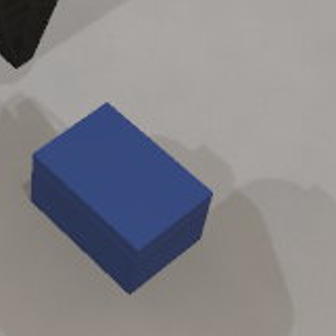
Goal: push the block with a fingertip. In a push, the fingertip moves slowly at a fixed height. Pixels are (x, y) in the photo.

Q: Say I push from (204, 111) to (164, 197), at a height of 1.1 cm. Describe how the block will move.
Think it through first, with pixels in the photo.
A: In the photo, it goes mostly down.
The center of mass is at (118, 196).
The push's line passes right of the center of mass.
Pushing down, right of the center of mass, turns it clockwise.
Answer: It slides, and turns clockwise by about 20° (seen from above).
